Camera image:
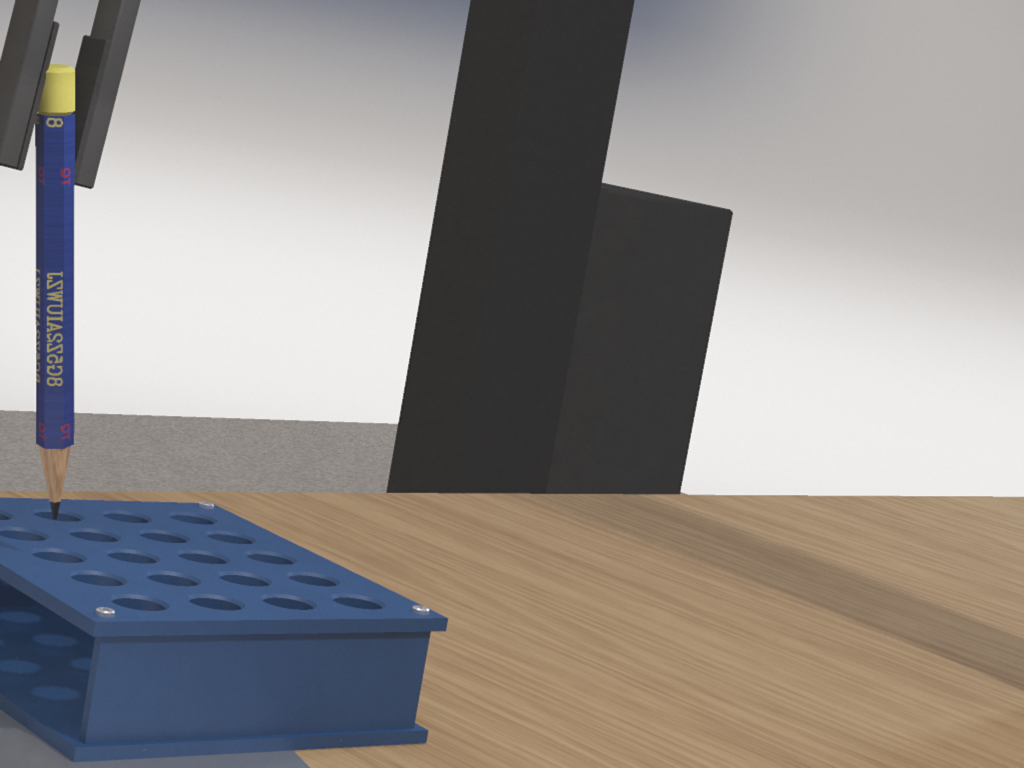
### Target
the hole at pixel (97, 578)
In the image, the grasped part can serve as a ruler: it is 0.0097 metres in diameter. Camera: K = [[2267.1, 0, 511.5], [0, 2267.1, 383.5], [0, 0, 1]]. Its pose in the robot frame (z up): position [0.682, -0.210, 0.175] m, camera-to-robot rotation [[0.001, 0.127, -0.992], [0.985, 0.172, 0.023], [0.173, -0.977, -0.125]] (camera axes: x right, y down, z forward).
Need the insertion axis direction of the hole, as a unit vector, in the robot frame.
[0.00, 0.00, -1.00]

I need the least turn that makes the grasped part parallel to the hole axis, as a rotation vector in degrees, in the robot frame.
[-7, -8, 0]

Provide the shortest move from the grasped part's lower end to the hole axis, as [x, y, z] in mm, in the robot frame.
[8.9, 14.5, 0.0]

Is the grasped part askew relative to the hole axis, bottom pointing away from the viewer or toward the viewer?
Away

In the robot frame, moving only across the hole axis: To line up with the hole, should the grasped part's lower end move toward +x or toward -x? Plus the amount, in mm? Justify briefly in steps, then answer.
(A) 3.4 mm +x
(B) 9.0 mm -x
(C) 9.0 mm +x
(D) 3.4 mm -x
Move to the right ≈ 13.0 mm, along [-0.15, 0.99, 0.00]
Move away from the viewer ≈ -11.1 mm, along [-0.99, -0.15, 0.00]
x: 13.0 × -0.15 + -11.1 × -0.99 = 9.0 mm
So: C

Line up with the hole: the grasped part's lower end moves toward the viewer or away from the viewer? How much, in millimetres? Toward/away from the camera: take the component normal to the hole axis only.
11.1 mm toward

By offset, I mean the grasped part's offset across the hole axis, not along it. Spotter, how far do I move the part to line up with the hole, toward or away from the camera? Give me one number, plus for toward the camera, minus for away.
+11.1 mm
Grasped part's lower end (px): [55, 519]
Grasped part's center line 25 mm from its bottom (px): [55, 427]
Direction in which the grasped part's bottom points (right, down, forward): [-0.05, 0.96, 0.27]

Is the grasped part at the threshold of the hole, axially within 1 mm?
No
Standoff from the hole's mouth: 11.4 mm
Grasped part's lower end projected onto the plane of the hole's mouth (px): [48, 561]
